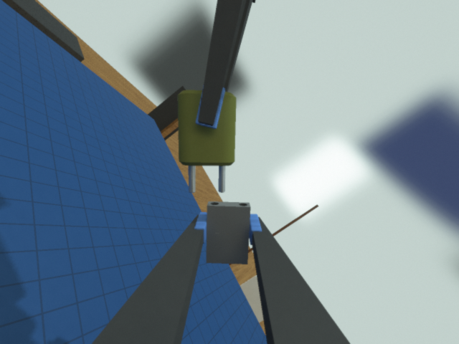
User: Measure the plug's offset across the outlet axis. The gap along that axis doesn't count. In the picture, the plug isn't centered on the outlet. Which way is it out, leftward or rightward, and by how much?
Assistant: Leftward, 14.4 mm
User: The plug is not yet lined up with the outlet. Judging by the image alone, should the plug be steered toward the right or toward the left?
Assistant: Toward the right
